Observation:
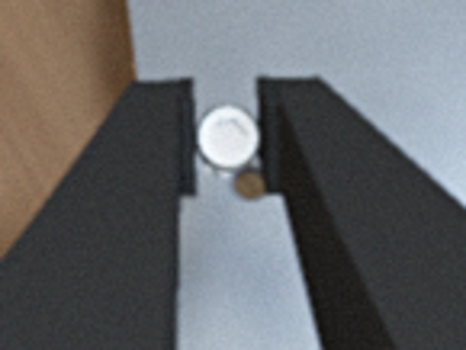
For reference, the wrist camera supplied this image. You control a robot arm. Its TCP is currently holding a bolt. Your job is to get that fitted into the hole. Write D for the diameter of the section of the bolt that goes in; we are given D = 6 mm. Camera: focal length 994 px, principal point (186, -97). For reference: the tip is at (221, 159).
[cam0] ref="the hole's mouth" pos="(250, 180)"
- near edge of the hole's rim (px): (249, 197)
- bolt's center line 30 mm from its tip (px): (228, 137)
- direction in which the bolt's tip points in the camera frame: [0.00, 0.35, 0.94]
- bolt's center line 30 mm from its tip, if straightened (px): (223, 84)
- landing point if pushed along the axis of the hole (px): (220, 181)
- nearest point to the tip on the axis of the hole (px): (252, 157)
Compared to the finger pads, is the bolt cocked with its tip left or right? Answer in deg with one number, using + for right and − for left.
-0.8
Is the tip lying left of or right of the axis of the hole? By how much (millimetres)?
left, 5.3 mm
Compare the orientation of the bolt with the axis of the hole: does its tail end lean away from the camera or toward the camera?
toward
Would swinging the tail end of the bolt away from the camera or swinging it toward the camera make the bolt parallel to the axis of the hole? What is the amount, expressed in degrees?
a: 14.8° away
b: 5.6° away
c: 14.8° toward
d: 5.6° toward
a
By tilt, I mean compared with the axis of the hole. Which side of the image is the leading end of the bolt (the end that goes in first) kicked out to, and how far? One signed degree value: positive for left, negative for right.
2.4°
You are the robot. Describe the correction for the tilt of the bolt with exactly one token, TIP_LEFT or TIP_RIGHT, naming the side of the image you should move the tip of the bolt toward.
TIP_RIGHT
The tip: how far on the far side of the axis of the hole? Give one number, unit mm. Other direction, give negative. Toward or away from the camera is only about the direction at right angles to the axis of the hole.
-0.8
